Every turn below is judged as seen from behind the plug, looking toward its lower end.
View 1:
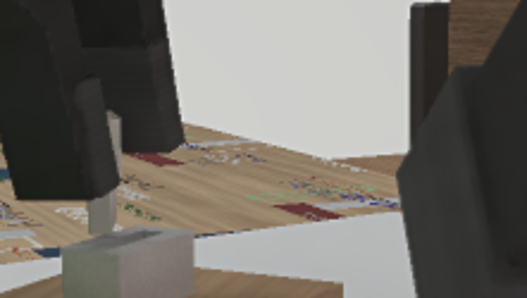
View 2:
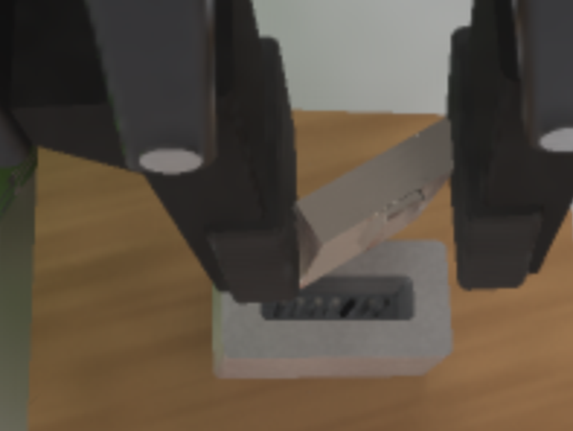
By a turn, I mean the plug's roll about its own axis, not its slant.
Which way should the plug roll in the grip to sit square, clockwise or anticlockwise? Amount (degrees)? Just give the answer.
Clockwise, 31°
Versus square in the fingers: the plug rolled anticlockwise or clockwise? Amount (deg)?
Anticlockwise, 31°
